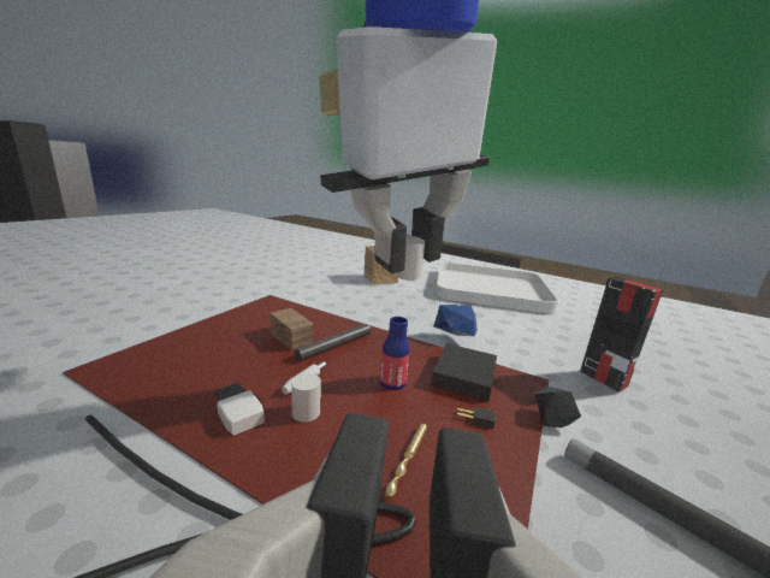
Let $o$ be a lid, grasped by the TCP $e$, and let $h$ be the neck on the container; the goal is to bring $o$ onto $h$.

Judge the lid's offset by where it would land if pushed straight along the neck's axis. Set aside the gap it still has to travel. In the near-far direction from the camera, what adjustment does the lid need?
Move it farther from the camera.

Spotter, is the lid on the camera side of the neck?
Yes

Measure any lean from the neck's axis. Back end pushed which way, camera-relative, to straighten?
Away from the camera.

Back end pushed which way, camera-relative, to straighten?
Away from the camera.

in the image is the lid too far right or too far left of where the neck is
too far right

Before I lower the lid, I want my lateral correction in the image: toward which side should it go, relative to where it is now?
The left.

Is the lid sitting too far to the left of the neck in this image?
No
